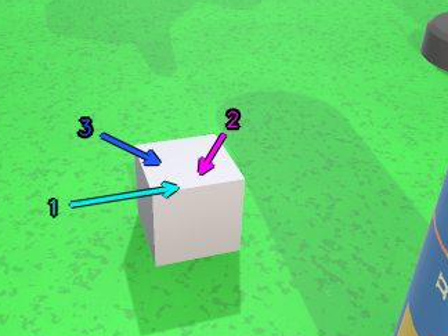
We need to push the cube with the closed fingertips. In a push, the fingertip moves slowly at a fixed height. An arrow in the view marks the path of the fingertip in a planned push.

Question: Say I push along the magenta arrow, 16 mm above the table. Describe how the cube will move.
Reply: It slides, and turns clockwise by about 5° (seen from above).
